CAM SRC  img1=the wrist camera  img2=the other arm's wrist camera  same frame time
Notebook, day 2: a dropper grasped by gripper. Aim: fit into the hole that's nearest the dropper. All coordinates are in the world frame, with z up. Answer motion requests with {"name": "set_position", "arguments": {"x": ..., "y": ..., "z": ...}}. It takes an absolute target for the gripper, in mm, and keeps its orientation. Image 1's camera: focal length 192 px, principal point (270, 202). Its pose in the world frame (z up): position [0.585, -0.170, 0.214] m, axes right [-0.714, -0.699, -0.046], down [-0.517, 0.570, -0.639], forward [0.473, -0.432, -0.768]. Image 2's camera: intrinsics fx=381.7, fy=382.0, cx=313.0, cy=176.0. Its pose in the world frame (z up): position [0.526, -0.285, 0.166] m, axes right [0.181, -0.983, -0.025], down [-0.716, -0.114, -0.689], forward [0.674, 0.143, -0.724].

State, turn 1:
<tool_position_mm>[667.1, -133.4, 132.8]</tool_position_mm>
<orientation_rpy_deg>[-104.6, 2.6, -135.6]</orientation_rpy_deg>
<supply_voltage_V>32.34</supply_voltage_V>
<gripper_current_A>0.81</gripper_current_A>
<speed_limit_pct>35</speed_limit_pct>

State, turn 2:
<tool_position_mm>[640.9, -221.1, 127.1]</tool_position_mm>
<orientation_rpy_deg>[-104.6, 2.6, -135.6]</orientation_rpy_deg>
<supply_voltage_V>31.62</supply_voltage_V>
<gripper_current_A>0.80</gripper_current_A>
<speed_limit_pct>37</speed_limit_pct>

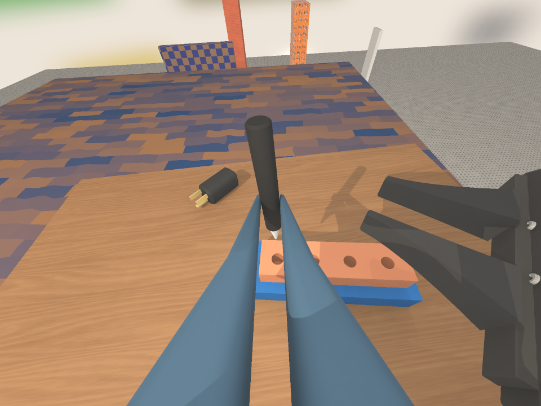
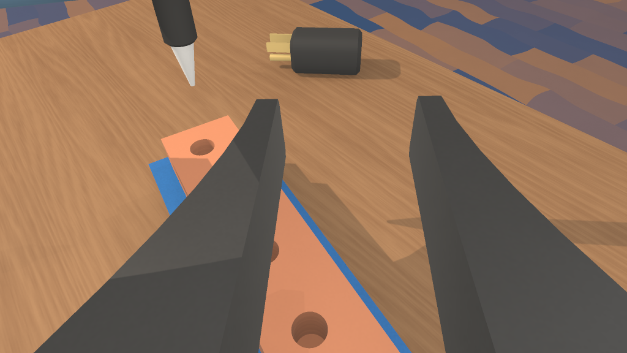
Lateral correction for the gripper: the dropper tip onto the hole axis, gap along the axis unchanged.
{"name": "set_position", "arguments": {"x": 638.0, "y": -218.9, "z": 127.1}}
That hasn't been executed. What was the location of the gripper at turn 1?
[667.1, -133.4, 132.8]
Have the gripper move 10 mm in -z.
{"name": "set_position", "arguments": {"x": 640.9, "y": -221.1, "z": 117.1}}
